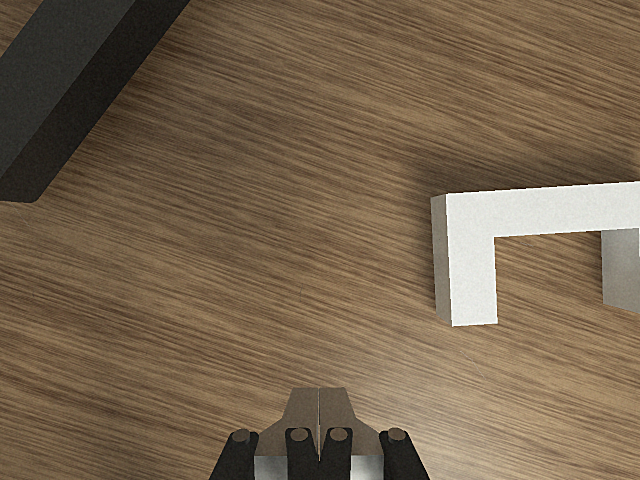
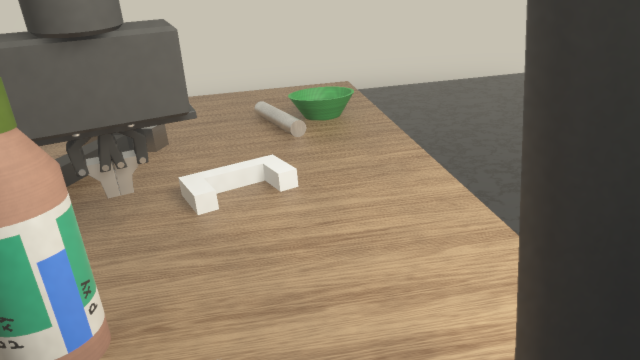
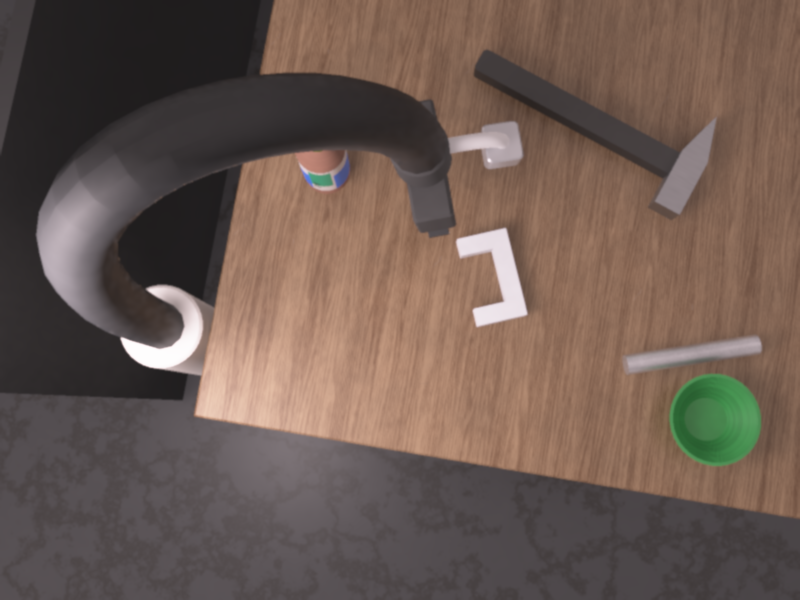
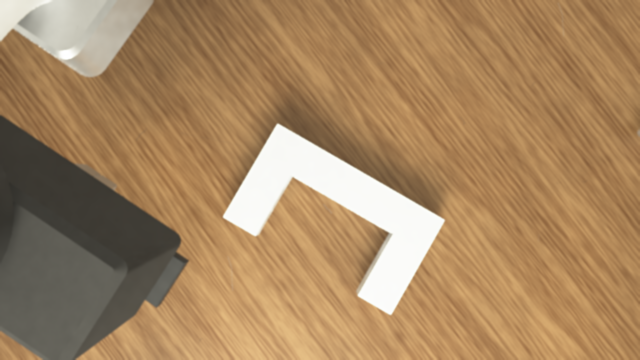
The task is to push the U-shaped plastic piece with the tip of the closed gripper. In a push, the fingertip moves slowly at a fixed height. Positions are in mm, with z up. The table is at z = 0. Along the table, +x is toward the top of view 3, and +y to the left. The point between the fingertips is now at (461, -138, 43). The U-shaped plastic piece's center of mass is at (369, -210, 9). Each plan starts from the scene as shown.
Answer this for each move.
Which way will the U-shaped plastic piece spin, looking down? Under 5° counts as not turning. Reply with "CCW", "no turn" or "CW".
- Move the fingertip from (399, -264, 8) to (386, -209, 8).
CCW
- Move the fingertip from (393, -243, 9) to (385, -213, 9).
CCW
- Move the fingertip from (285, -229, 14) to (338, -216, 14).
no turn
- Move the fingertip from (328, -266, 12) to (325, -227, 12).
CW
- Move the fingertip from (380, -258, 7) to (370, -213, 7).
no turn
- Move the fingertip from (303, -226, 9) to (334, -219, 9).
no turn
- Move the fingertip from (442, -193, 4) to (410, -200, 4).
no turn
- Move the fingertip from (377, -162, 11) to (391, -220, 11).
CW
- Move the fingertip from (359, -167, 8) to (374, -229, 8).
no turn
